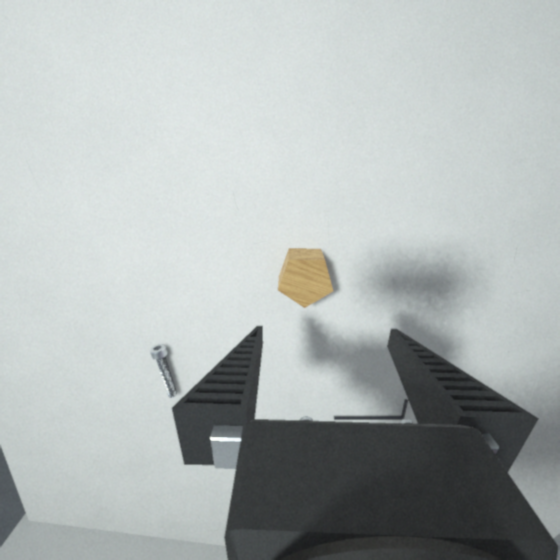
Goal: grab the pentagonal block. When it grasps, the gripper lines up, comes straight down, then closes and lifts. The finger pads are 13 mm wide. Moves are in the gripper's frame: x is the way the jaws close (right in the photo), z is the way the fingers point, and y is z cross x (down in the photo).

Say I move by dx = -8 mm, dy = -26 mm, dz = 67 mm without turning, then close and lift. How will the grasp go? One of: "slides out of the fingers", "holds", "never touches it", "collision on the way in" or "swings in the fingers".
holds

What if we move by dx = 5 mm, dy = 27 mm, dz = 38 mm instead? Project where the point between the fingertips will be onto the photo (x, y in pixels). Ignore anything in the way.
(323, 335)

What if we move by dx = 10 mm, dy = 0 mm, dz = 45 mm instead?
(331, 300)
